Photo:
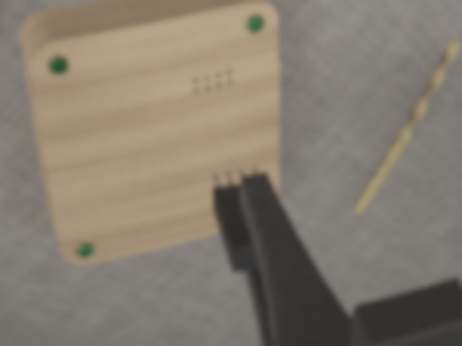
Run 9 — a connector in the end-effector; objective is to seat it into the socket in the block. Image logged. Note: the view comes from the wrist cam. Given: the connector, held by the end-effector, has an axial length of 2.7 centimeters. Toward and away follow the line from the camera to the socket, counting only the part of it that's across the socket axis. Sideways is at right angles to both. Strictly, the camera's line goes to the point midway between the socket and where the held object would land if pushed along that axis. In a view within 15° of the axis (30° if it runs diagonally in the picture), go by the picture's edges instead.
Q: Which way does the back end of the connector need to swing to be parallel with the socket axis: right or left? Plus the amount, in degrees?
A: Hard to tell from this view: probably between 9.0° left and 22.0° right. I'd look again from closer, or from another side.
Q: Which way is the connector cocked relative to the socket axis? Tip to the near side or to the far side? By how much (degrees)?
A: Hard to tell from this view: somewhere between 12.0° to the near side and 19.0° to the far side. I'd look again from closer, or from another side.
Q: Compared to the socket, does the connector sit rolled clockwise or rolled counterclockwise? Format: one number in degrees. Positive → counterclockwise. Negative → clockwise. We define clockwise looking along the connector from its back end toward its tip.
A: 0.0
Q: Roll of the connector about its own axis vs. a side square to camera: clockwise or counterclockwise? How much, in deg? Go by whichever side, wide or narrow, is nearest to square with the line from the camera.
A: Clockwise, 13.0°
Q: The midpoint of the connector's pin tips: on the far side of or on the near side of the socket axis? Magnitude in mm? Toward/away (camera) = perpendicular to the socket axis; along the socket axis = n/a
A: Far side, 7.9 mm
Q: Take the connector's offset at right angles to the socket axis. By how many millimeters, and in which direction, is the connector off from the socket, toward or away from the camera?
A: 7.9 mm away from the camera
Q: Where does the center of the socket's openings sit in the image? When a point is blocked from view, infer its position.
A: (213, 81)
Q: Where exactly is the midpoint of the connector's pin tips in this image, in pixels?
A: (234, 175)
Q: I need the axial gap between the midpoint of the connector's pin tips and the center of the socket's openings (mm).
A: 20.4 mm
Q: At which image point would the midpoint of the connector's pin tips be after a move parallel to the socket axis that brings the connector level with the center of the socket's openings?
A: (198, 124)
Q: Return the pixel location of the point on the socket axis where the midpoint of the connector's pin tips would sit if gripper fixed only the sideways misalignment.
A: (251, 130)
